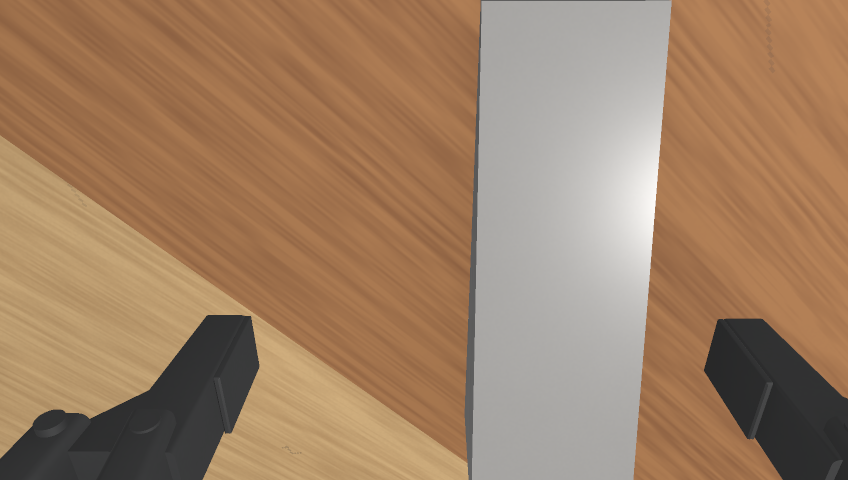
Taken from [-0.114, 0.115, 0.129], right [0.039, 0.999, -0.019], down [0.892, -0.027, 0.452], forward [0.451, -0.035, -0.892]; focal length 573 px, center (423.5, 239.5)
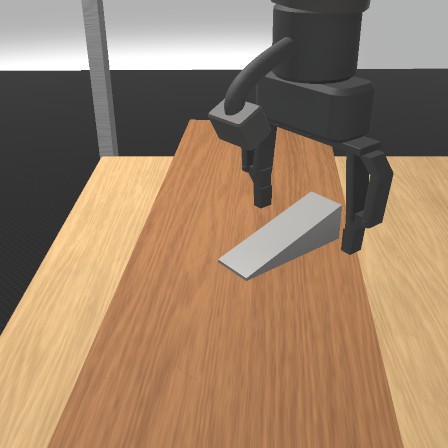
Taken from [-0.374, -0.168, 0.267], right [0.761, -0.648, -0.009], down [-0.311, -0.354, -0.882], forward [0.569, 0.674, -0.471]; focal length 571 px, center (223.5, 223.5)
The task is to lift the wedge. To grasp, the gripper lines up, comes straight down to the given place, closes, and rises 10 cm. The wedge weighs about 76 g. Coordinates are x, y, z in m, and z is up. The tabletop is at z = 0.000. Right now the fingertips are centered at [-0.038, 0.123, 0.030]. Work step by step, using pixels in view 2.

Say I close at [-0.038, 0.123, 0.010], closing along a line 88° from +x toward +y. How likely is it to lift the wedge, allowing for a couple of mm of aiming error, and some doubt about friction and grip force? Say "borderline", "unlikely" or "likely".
Open fingertips: [265, 225] and [344, 268]
Their height above the table: 0.010 m
Way in: clear.
The fingers overlap it by 0.014 m from their tips.
Width at the pads: 0.038 m
Once gripped, the pads press on it head-on.
Weight: about 76 g
Center of mass: [293, 233], 0.008 m horizontally from the middle of where it's gripped
The pads can hold that.
Answer: likely
